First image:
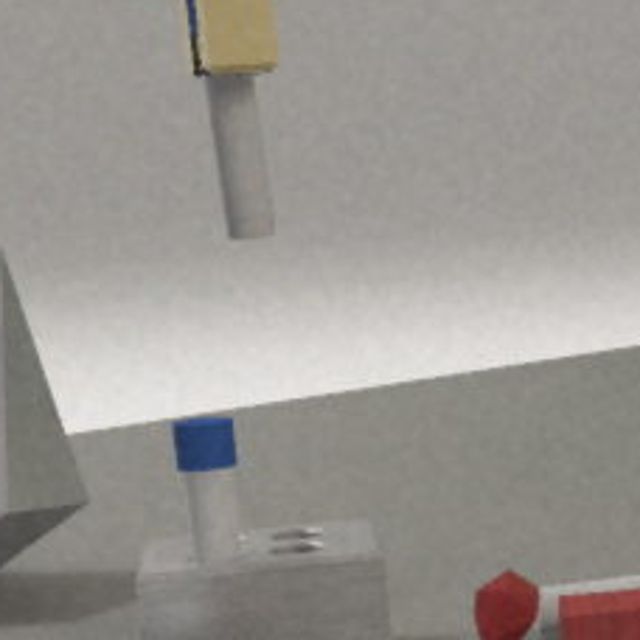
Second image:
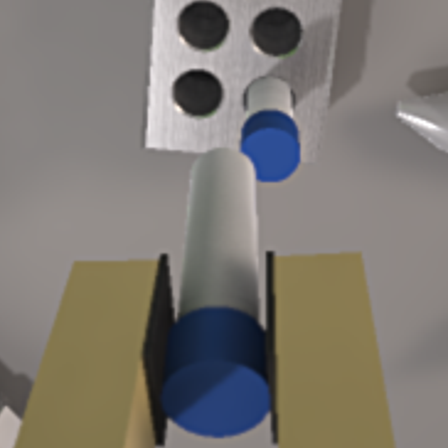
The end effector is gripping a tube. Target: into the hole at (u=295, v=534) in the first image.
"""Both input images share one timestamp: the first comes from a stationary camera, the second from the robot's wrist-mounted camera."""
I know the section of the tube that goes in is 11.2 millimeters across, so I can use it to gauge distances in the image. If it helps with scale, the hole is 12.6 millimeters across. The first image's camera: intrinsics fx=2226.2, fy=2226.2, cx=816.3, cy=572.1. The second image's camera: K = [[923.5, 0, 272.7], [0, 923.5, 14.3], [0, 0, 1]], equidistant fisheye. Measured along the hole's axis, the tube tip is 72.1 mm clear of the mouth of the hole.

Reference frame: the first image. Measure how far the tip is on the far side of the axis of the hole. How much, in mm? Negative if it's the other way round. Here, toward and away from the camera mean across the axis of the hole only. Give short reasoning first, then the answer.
The first image: tip at (252, 236), hole at (295, 534)
The second image: tip at (223, 173), hole at (203, 26)
Let g be the gap along the axis, d the offset away from the first image's camera, and s the offset to the right in the first image
s ≈ -2.7 mm
In the first image it looks 69.5 mm out along the axis: 0.98 g + 0.18 d = 69.5
In the second image it looks 8.3 mm across the axis (right is positive): -0.99 d - 0.11 s = 8.3
Solving: g = 72.4 mm, d = -8.1 mm
So: -8.1

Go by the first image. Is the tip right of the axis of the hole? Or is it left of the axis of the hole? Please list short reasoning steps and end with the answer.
Tip at (252, 236), hole at (295, 534)
Gap along the axis ≈ 72.1 mm
Pushed straight in, it lands at (284, 541)
Its miss has a component of 11.6 px left
Scale that way ≈ 4.27 px/mm
Offset = 11.6 / 4.27 = 2.7 mm
So: left

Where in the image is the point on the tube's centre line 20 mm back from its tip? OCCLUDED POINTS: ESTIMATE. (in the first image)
(239, 149)

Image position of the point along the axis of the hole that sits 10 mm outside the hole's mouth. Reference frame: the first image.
(291, 493)

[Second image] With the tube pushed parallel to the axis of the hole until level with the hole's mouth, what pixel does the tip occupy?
(235, 39)
